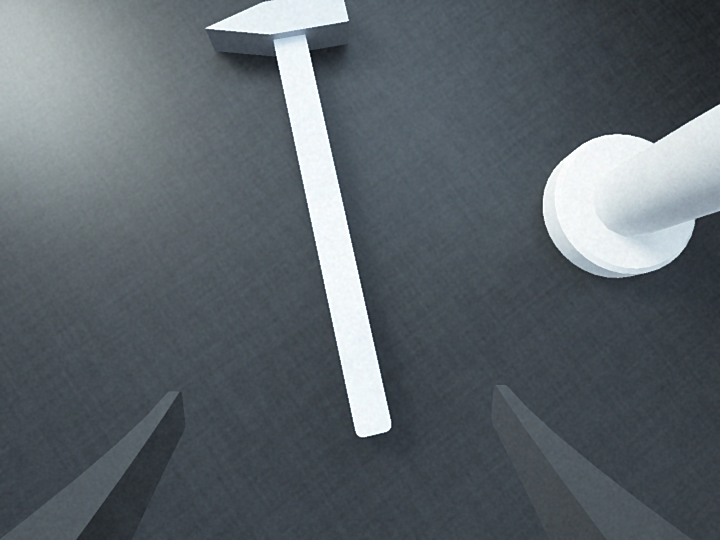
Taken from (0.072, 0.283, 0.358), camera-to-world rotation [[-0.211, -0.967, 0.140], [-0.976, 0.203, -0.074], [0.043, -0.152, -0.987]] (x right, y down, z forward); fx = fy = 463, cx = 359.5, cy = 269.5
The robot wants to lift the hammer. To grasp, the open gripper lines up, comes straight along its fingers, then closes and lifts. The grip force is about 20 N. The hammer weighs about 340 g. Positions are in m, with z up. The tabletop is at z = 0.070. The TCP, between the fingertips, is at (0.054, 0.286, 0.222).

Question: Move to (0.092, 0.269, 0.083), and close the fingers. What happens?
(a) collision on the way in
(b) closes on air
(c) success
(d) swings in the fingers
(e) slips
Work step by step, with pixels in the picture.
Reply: Open fingertips: (281, 304) and (429, 302)
Their height above the table: 0.013 m
Way in: clear.
The fingers overlap it by 0.008 m from their tips.
Width at the pads: 0.023 m
Once gripped, the pads press on it about 15° from head-on.
Weight: about 340 g
Center of mass: (297, 56)
That's more twist than the pads can resist.
Answer: d
